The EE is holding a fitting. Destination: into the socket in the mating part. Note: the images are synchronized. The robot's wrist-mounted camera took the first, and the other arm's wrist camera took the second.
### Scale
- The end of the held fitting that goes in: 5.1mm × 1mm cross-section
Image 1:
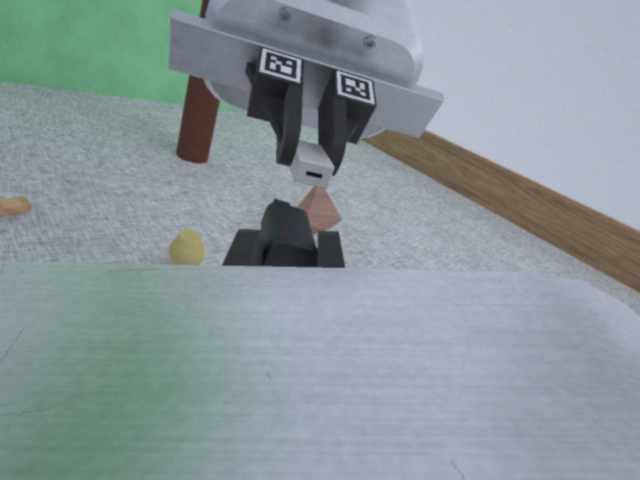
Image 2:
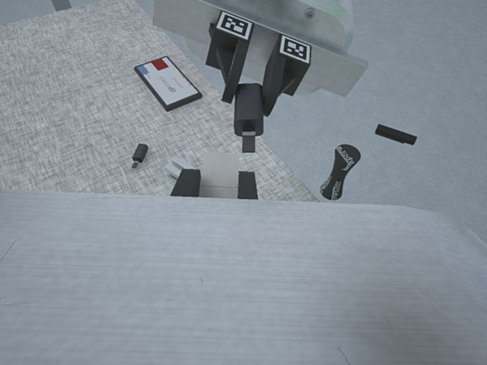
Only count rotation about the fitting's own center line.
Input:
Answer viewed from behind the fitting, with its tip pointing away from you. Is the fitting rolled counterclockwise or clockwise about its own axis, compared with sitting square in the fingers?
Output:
clockwise
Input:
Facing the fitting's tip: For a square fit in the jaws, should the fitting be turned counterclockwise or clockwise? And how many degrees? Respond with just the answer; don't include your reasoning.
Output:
20° clockwise
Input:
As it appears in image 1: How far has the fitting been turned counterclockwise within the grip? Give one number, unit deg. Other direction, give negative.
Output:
-20
